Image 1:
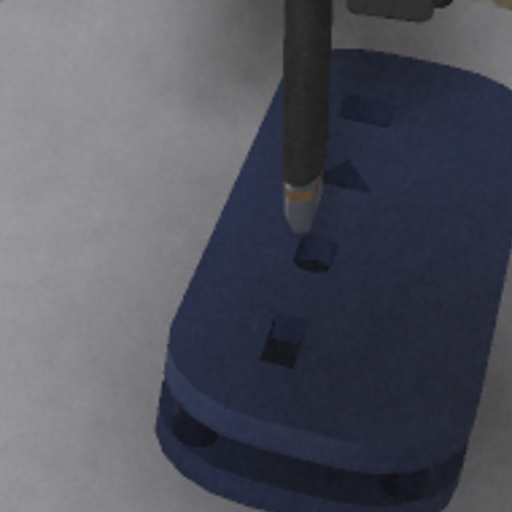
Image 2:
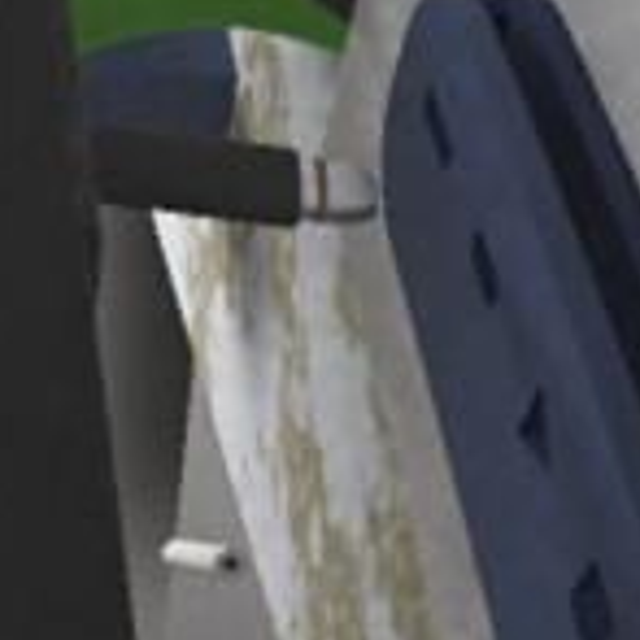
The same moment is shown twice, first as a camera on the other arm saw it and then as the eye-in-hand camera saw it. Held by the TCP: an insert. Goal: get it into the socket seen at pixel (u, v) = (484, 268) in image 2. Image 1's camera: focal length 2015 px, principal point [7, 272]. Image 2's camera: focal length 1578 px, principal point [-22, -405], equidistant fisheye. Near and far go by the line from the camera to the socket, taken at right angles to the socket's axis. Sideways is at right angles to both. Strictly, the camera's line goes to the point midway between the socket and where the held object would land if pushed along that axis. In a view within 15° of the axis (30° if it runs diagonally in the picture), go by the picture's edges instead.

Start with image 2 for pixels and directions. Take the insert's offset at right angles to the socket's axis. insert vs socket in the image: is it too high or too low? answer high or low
high
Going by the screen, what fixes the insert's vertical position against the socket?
Bring it lower
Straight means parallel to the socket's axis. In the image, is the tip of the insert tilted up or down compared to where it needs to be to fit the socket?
down
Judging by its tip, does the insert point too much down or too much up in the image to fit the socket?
down
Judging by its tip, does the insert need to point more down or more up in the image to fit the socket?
up
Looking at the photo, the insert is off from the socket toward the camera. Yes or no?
No
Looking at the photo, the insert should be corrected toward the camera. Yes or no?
Yes
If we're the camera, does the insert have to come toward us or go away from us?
toward us
